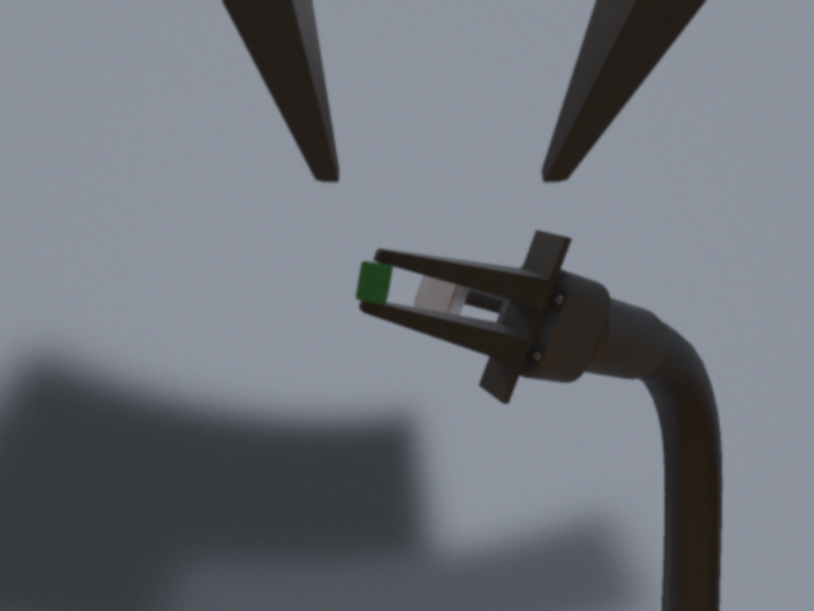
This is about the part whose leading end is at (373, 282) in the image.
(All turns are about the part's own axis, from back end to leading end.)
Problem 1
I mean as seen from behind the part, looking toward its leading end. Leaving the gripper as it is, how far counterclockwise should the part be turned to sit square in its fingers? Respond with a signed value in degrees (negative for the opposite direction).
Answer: 8
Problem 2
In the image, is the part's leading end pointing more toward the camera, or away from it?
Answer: toward
